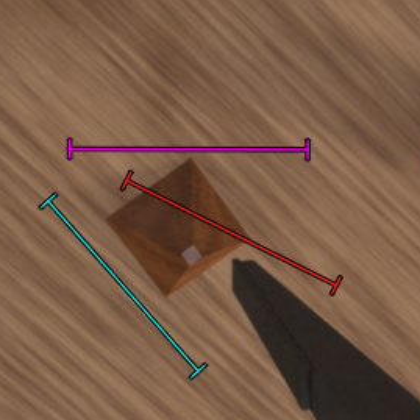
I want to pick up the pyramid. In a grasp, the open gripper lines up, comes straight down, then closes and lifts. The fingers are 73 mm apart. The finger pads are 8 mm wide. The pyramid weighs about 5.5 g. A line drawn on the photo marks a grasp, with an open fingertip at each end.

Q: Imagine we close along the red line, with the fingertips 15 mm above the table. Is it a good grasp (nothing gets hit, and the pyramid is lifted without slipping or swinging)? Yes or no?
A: No
